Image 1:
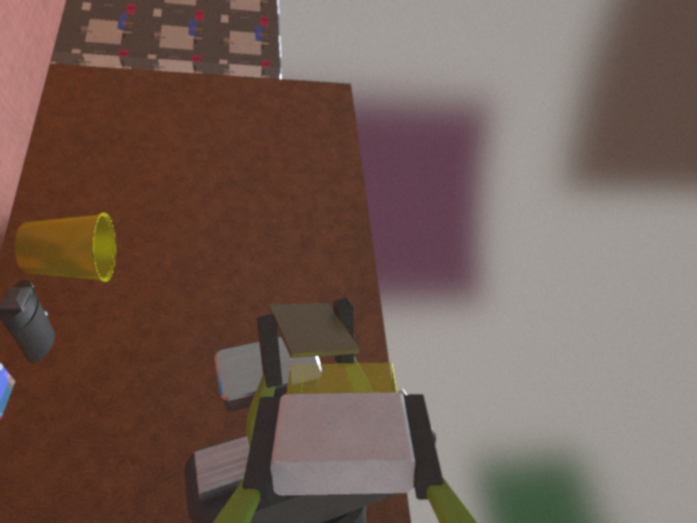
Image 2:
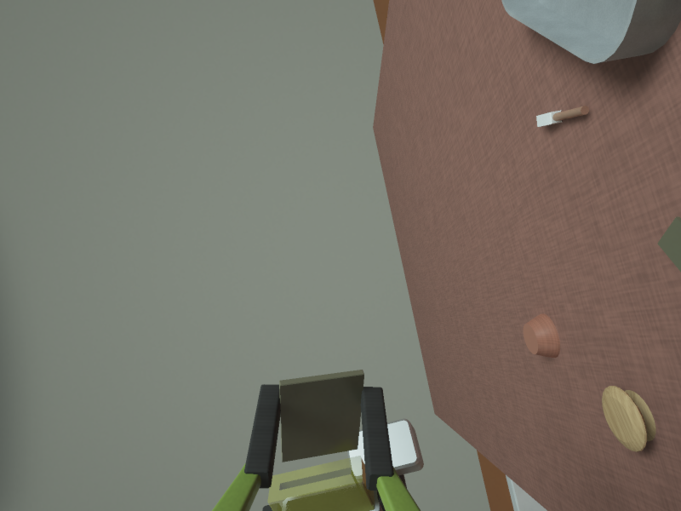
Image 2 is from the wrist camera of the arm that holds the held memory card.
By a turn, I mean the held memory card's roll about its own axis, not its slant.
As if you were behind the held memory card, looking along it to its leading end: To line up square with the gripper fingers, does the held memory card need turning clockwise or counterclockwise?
Clockwise

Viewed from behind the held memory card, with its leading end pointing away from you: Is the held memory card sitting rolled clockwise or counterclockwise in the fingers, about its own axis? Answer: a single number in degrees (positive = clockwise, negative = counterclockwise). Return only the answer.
-12

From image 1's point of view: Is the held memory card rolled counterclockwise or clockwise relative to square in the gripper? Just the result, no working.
Clockwise

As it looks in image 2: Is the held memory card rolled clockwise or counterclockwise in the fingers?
Counterclockwise

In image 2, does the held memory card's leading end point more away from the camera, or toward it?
Away
